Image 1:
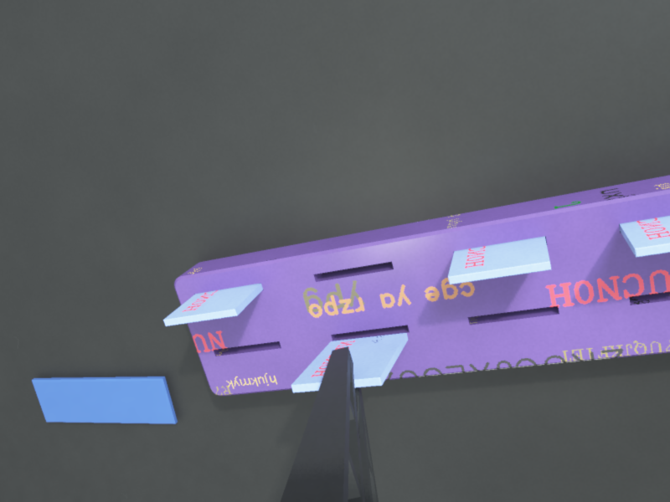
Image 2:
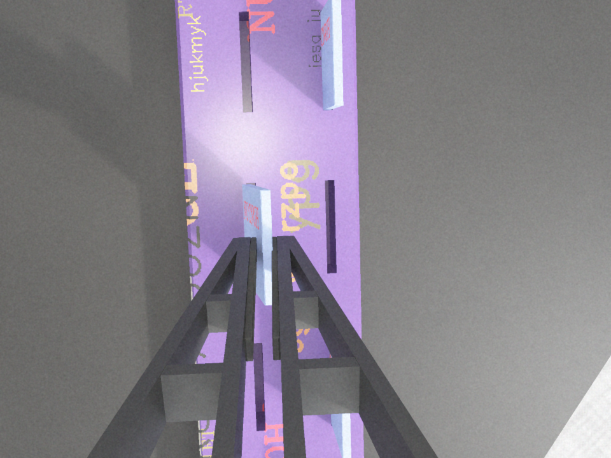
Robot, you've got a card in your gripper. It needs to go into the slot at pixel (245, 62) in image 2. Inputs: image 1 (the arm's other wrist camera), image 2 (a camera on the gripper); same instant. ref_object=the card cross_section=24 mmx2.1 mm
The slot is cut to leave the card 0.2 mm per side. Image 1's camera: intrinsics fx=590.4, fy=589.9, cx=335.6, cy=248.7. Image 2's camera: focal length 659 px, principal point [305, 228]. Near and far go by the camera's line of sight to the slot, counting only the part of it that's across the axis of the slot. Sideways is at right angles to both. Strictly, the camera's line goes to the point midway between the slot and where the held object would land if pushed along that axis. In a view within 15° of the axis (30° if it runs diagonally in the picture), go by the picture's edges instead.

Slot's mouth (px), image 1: [246, 348]
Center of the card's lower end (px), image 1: [368, 340]
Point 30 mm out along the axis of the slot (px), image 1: [203, 399]
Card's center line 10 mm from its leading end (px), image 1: [359, 352]
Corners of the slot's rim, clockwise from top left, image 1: [213, 349], [279, 341], [281, 348], [215, 356]
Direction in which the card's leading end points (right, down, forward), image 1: [0.31, -0.21, 0.93]
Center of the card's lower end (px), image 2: [248, 231]
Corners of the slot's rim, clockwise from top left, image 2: [238, 11], [248, 11], [252, 112], [242, 112]
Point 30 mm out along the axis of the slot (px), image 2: [246, 45]
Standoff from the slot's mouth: 2.1 mm
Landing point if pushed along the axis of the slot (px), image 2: [248, 230]
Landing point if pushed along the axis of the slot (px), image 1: [370, 337]

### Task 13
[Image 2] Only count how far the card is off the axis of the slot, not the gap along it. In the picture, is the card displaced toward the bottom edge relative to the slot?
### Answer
Yes

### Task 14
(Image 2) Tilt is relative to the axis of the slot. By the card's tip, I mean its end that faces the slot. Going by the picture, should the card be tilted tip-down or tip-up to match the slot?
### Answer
tip-up

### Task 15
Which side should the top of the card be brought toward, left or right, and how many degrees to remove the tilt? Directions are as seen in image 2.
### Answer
Left, 7°

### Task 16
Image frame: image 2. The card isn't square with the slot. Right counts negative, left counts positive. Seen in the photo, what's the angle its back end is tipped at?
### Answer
-7°
